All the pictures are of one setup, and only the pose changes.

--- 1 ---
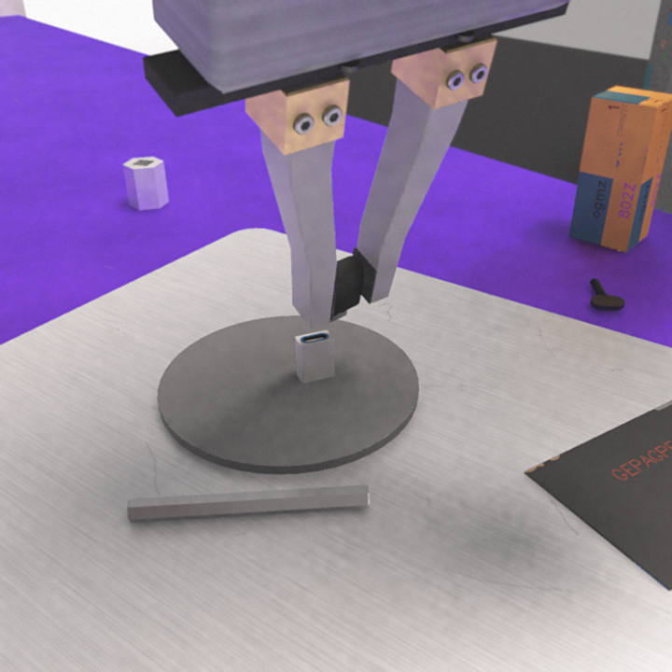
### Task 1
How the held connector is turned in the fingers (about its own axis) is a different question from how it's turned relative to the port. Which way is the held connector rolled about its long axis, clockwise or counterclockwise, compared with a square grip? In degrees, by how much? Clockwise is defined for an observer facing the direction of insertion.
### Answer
2.4° counterclockwise

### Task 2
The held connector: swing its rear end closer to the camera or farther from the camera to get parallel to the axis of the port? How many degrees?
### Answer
19.2° farther

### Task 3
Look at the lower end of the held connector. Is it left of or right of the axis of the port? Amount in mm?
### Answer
8.1 mm right

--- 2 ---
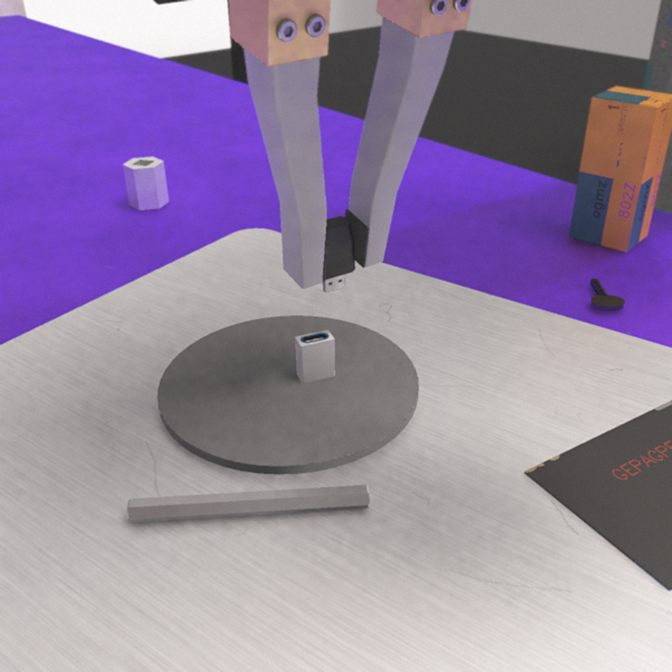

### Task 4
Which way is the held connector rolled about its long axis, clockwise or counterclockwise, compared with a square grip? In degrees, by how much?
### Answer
9.5° clockwise

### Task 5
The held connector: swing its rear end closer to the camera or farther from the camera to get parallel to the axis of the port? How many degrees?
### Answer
4.6° farther

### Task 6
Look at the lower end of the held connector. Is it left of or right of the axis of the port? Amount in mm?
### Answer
7.3 mm right

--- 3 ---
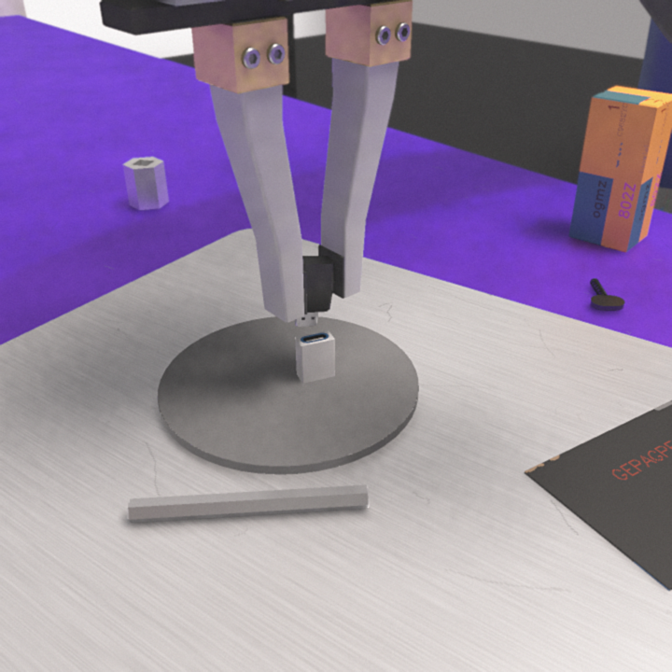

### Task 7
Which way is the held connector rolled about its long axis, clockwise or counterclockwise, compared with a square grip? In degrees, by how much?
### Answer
19.4° clockwise

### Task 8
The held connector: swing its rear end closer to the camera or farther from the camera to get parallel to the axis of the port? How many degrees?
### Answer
2.7° closer

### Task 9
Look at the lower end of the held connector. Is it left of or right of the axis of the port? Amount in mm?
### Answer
3.1 mm left

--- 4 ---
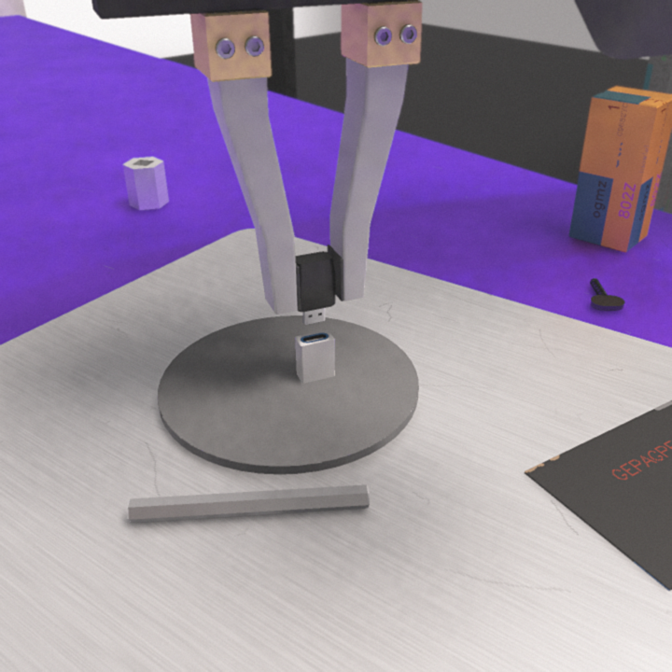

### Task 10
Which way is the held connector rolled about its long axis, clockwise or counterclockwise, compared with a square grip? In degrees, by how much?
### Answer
0.0°

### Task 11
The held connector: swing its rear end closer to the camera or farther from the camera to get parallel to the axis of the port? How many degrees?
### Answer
0.0°

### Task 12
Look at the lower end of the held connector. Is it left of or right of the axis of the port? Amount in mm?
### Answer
0.0 mm

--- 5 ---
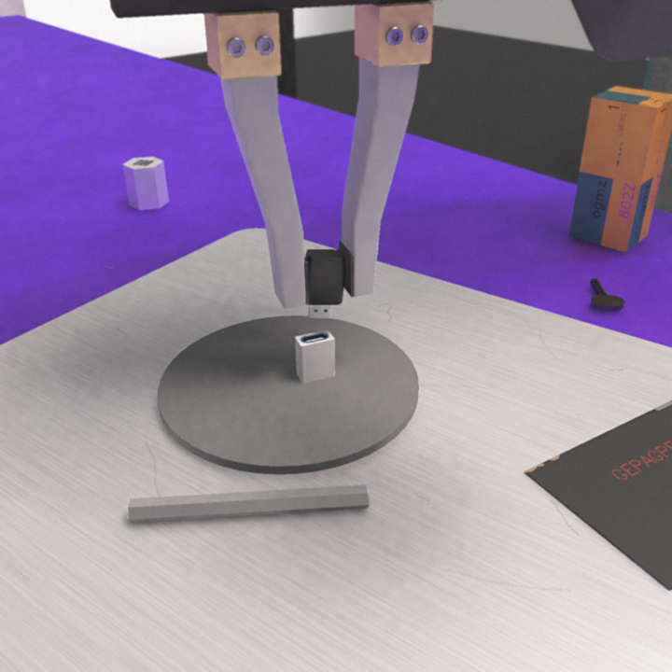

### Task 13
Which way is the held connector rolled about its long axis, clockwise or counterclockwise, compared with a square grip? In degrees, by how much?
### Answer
9.2° clockwise

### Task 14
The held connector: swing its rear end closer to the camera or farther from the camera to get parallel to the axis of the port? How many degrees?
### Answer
1.9° closer

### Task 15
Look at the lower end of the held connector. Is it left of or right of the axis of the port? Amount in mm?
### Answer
1.9 mm right

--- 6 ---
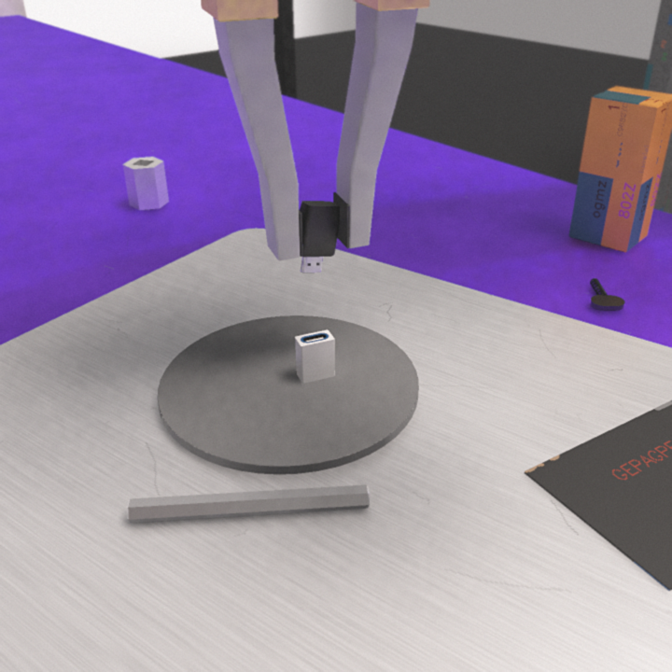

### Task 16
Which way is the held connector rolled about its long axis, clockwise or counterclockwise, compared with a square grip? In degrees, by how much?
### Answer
8.3° counterclockwise

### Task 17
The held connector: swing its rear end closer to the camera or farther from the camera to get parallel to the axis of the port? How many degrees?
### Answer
7.9° closer

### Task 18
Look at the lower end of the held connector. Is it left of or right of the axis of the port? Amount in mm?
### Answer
0.8 mm left

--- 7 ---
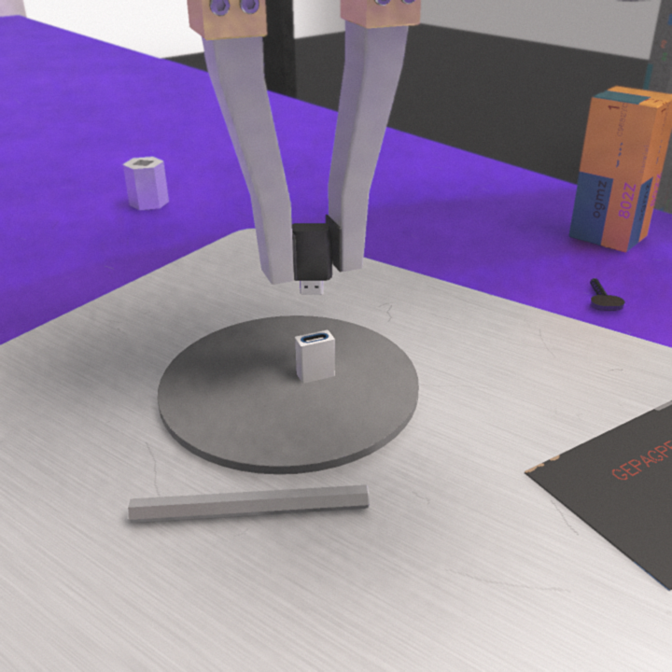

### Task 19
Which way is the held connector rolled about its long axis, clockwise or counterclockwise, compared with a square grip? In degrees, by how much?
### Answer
22.6° clockwise

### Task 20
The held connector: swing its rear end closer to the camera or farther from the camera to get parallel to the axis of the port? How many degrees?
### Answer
0.0°

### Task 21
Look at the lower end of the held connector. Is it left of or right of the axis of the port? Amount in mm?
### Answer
0.6 mm left

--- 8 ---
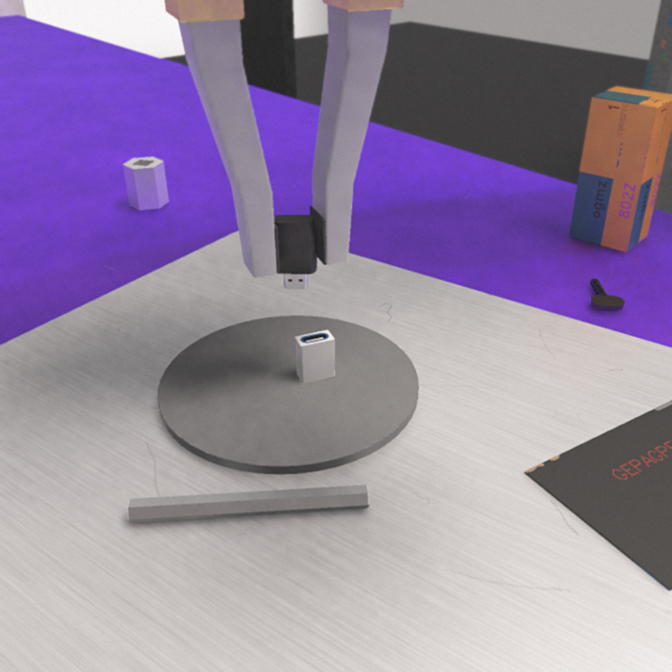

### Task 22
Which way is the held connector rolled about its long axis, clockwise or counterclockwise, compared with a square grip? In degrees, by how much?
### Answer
23.9° clockwise

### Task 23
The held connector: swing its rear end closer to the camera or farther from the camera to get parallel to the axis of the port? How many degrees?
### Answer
0.0°

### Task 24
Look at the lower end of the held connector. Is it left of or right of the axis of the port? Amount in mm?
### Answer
5.9 mm left
